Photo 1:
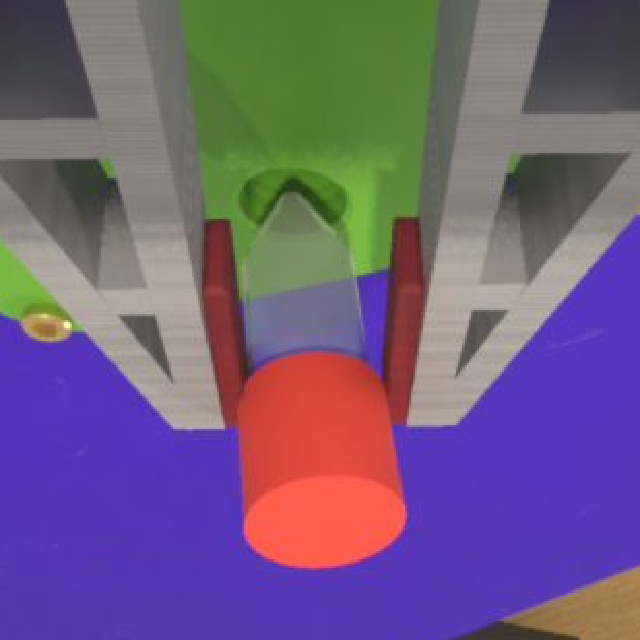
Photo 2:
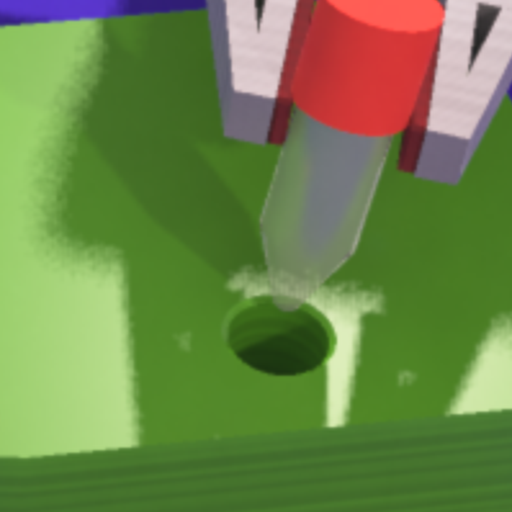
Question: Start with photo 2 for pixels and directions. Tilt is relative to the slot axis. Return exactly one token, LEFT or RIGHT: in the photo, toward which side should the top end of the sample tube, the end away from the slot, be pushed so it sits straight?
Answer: LEFT
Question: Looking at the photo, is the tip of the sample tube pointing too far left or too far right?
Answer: It's pointing too far left.
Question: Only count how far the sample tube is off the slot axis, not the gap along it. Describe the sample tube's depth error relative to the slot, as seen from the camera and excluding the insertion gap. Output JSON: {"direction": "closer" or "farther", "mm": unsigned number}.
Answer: {"direction": "farther", "mm": 3}
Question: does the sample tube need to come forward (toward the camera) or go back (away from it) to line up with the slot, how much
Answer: forward, 3 mm
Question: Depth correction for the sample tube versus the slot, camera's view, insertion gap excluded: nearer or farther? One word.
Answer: nearer
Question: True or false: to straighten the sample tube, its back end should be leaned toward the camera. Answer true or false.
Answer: true
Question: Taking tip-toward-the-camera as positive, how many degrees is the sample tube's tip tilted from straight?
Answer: 12.3 degrees
